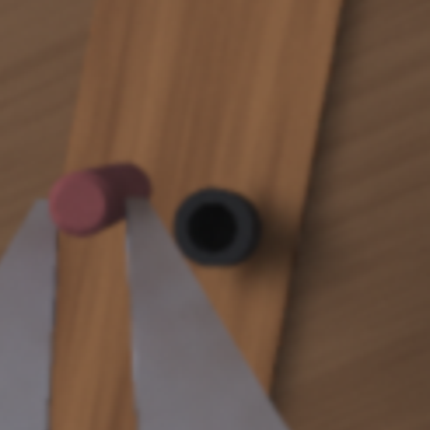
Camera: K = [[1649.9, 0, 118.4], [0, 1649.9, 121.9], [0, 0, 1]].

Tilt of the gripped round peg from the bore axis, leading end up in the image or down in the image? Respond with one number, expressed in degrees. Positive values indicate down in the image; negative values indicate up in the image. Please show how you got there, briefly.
Leading end at x=125, y=189
30 mm back along its center line: x=90, y=201
If it were straight, that would be at x=65, y=179
The difference has a component of 22.2 px down in the image
At about 9.33 px/mm, that's 22.2 / 9.33 = 2.4 mm
Its tail end leans asin(2.4 / 30) = 5° that way, so its leading end points up in the image
=> -5
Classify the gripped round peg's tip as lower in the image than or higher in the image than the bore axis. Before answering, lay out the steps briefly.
Leading end at x=125, y=189, bore at x=212, y=227
Gap along the axis ≈ 41.3 mm
Pushed straight in, it lands at x=184, y=199
Its miss has a component of 28.6 px up in the image
Scale that way ≈ 6.72 px/mm
Offset = 28.6 / 6.72 = 4.3 mm
=> Higher
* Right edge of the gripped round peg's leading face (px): x=145, y=189
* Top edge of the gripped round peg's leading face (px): x=124, y=168
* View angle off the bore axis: 9°
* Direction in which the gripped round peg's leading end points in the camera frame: [0.13, 0.00, 0.99]
